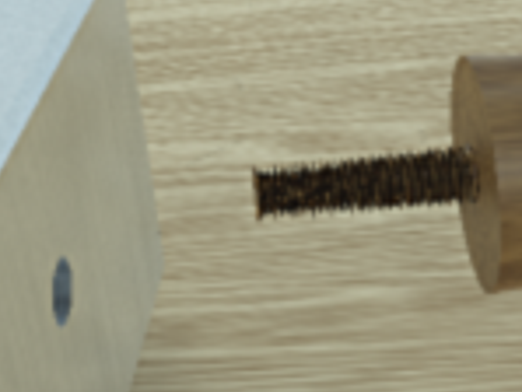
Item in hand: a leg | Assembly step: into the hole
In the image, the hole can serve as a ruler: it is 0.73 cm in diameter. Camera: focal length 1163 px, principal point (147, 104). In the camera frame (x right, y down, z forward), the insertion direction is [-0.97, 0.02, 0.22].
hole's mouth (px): (62, 291)
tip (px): (253, 194)
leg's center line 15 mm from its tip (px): (404, 180)
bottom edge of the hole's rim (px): (62, 326)
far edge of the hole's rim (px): (72, 290)
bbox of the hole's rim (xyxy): [52, 256, 72, 326]
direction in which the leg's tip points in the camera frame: [-0.99, 0.10, 0.10]
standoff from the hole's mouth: 20.4 mm
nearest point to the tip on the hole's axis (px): (256, 295)

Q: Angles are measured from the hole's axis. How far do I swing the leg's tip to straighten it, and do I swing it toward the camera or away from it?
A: 7°, away from the camera

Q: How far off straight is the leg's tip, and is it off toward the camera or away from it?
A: 7°, toward the camera

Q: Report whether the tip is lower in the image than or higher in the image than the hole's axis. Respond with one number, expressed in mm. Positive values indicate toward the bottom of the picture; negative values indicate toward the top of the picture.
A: -10.1

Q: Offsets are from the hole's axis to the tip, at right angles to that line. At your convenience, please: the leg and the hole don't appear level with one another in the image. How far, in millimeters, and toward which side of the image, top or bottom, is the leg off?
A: Toward the top, 10.1 mm

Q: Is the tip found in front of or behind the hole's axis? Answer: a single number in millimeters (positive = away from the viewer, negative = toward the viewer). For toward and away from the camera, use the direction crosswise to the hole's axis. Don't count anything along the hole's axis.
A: -1.5

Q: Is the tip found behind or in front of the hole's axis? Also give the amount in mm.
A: 1.5 mm in front
